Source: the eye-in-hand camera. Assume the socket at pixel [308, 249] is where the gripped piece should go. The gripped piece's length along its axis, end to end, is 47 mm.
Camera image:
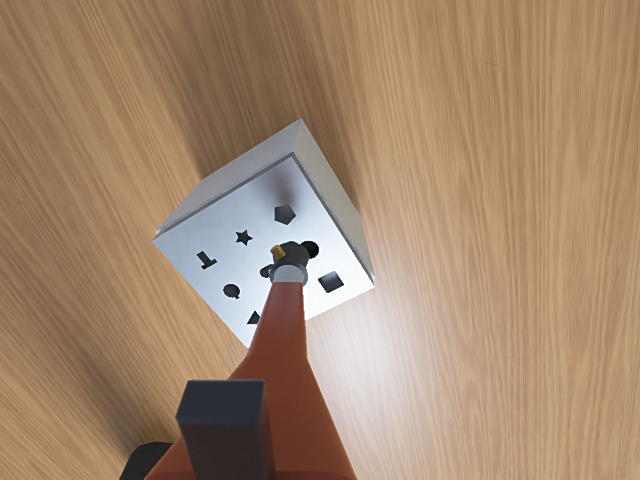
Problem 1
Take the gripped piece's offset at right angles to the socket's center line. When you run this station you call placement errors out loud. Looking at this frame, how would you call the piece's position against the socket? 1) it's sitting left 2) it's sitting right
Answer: 1

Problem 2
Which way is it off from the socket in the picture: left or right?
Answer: Left

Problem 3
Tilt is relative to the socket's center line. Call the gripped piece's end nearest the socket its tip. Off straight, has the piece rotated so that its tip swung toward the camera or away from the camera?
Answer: Toward the camera

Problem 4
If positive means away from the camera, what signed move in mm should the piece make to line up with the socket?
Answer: +7 mm
